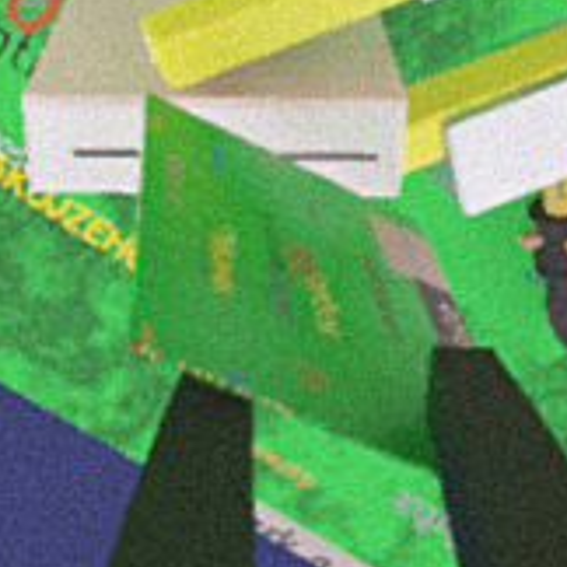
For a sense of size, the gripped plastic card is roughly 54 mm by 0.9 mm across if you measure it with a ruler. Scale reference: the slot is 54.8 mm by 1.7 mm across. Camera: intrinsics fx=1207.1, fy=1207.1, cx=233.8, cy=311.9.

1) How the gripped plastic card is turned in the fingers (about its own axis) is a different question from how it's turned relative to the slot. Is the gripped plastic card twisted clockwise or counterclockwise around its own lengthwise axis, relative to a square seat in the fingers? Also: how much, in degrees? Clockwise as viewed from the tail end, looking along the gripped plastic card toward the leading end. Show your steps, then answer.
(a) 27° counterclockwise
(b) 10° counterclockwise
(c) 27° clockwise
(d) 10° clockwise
Across its leading end, its midline runs from [153, 96] to [411, 221]
Square in the fingers, that would run from [138, 161] to [433, 160]
So it's rolled about 27° clockwise
Answer: c
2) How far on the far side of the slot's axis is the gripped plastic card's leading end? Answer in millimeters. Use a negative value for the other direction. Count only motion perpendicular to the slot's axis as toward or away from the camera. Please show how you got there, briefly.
Leading end at [286, 160], slot at [225, 155]
Gap along the axis ≈ 6.8 mm
Pushed straight in, it lands at [285, 145]
Its miss has a component of 9.1 px closer to the camera
Scale that way ≈ 5.2 px/mm
Offset = 9.1 / 5.2 = 1.7 mm
Answer: -1.7
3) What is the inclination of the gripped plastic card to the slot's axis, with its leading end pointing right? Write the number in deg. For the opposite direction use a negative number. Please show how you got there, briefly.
Leading end at [286, 160]
50 mm back along its center line: [316, 291]
If it were straight, that would be at [296, 306]
The difference has a component of 20.3 px right
At about 7.3 px/mm, that's 20.3 / 7.3 = 2.8 mm
Its tail end leans asin(2.8 / 50) = 3° that way, so its leading end points left
Answer: -3
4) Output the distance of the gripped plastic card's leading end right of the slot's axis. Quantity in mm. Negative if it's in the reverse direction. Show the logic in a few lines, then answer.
Leading end at [286, 160], slot at [225, 155]
Gap along the axis ≈ 6.8 mm
Pushed straight in, it lands at [285, 145]
Its miss has a component of 60.3 px right
Scale that way ≈ 5.6 px/mm
Offset = 60.3 / 5.6 = 10.8 mm
Answer: 10.8
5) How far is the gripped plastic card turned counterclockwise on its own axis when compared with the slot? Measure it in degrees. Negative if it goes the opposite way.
-27
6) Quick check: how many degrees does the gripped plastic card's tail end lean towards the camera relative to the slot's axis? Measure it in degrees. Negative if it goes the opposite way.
3
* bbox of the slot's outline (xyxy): [76, 148, 374, 161]
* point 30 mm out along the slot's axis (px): [222, 230]
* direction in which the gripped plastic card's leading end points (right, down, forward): [-0.04, -0.47, 0.88]
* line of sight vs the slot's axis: 23°
